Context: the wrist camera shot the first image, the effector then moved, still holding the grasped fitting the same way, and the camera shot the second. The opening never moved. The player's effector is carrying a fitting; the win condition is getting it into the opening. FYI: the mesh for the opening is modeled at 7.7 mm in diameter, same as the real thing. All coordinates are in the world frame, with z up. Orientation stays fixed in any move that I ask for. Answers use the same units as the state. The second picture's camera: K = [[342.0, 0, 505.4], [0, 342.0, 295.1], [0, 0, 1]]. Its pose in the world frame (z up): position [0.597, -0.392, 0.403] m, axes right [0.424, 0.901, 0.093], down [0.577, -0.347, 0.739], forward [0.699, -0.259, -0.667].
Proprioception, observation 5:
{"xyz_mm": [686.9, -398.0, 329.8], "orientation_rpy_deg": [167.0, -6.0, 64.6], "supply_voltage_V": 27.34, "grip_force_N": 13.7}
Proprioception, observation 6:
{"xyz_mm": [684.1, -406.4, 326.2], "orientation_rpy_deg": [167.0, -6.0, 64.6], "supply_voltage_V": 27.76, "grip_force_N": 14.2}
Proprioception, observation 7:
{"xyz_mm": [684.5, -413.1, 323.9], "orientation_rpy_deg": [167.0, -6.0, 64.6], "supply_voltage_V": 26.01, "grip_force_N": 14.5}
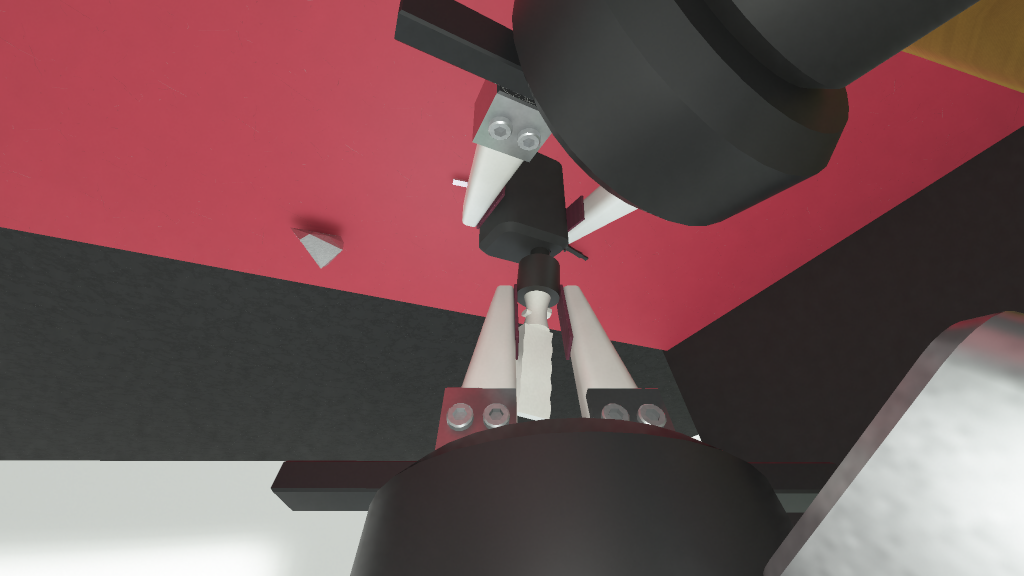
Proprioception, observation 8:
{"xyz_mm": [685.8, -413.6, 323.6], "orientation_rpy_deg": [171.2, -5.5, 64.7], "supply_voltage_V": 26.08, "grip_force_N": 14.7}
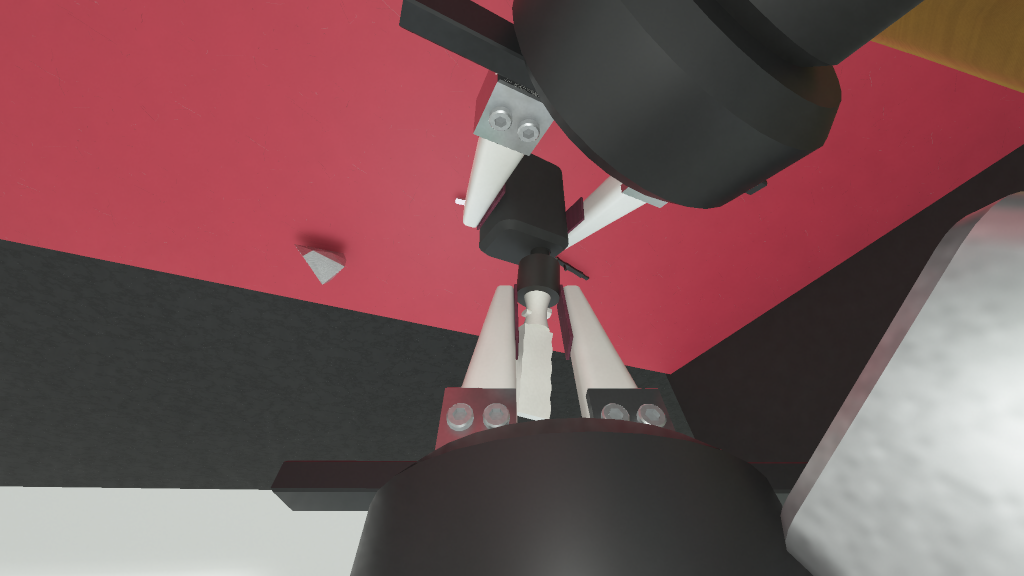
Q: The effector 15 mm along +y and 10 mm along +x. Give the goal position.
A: [695.8, -398.6, 323.6]
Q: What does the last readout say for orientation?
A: [171.2, -5.5, 64.7]
